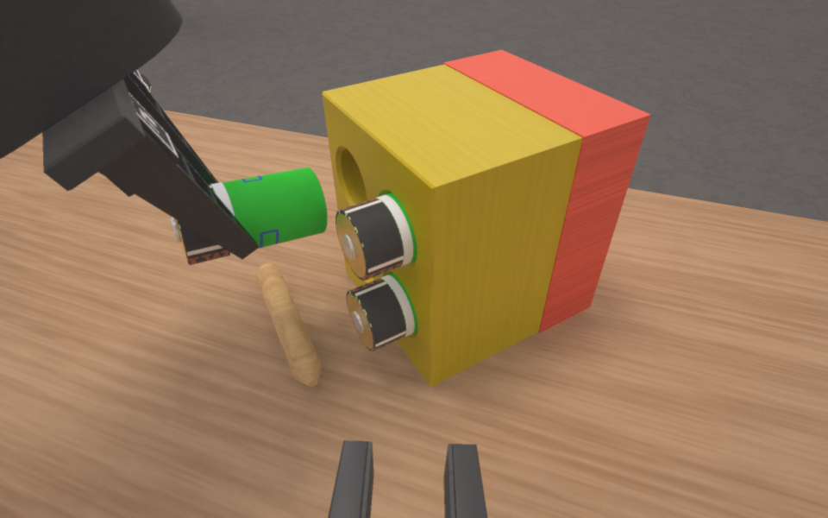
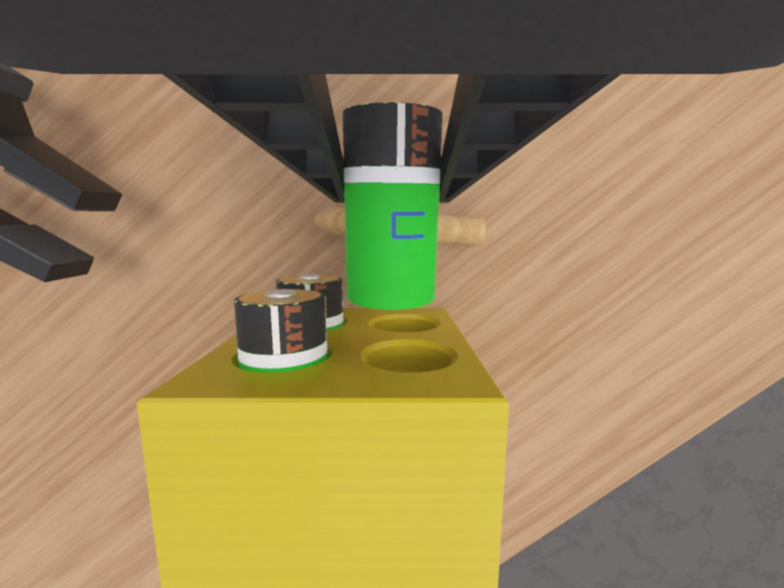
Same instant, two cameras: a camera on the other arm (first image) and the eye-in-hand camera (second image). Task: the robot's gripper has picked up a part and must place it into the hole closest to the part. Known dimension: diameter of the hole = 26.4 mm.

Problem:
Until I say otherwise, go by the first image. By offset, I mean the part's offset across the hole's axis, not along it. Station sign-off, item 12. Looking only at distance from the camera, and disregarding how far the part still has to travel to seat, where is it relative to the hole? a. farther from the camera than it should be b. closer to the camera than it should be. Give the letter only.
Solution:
b
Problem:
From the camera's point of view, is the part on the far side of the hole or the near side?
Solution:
The near side
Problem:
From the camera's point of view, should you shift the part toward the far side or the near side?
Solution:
The far side
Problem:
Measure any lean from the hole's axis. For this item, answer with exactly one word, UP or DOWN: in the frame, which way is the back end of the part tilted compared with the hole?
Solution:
UP
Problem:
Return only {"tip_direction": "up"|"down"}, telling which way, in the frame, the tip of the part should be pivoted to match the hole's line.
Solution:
{"tip_direction": "up"}
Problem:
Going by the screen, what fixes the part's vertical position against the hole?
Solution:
Bring it higher
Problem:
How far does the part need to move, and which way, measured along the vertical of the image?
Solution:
2.9 mm toward the top
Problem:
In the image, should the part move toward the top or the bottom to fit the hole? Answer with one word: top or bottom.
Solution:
top
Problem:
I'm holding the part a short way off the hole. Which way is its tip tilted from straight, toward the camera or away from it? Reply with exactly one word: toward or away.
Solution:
away
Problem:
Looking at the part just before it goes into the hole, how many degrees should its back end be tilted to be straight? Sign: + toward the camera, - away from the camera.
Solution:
-3°
